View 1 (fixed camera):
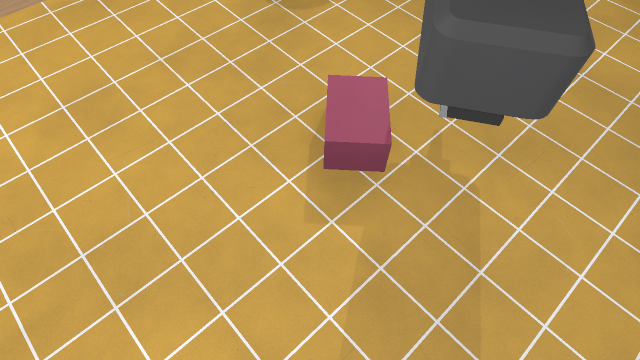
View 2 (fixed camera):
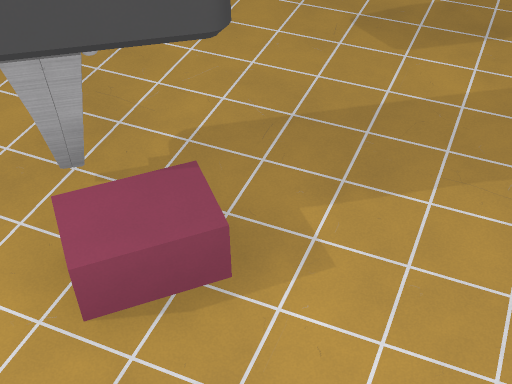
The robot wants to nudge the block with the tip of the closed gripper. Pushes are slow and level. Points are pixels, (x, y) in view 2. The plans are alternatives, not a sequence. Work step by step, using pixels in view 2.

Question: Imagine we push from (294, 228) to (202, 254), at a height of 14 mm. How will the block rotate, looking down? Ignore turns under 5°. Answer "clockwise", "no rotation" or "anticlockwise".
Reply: Center of mass: (142, 237)
Looking along the push, its line passes 17 mm left of the center of mass.
Pushing on the left turns it clockwise.
Answer: clockwise

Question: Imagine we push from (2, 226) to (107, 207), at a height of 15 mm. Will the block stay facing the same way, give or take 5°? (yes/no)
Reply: Center of mass: (142, 237)
Looking along the push, its line passes 16 mm left of the center of mass.
Pushing on the left turns it clockwise.
Answer: no

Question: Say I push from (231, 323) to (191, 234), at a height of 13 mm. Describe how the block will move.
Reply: Center of mass: (142, 237)
Looking along the push, its line passes 16 mm right of the center of mass.
Pushing on the right turns it counterclockwise.
Answer: It slides, and turns counterclockwise by about 25° (seen from above).

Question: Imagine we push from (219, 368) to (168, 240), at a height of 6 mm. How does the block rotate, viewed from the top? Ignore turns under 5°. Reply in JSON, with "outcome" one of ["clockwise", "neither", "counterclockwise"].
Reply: Center of mass: (142, 237)
Looking along the push, its line passes 9 mm right of the center of mass.
Pushing on the right turns it counterclockwise.
Answer: {"outcome": "counterclockwise"}

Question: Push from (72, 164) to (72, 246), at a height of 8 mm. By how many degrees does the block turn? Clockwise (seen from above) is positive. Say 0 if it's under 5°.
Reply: Center of mass: (142, 237)
Looking along the push, its line passes 24 mm right of the center of mass.
Pushing on the right turns it counterclockwise.
Answer: -21
